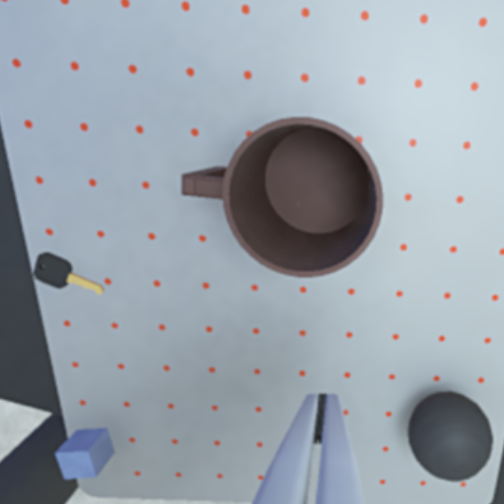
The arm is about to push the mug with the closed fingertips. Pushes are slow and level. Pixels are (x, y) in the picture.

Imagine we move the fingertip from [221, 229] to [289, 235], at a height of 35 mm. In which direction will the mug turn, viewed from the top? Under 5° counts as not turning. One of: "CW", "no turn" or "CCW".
CCW
